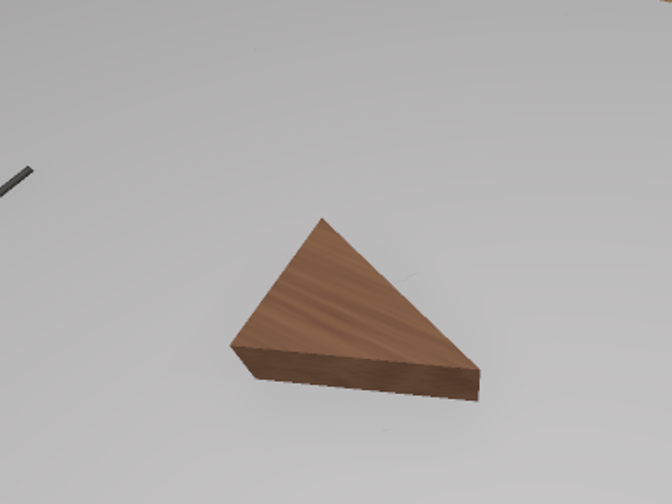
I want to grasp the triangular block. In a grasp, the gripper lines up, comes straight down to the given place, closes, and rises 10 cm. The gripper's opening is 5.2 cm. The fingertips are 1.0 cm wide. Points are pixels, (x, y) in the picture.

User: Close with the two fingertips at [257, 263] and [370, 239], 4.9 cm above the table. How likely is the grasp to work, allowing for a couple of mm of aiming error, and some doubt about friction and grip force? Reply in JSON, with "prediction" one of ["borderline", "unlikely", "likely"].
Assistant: {"prediction": "unlikely"}
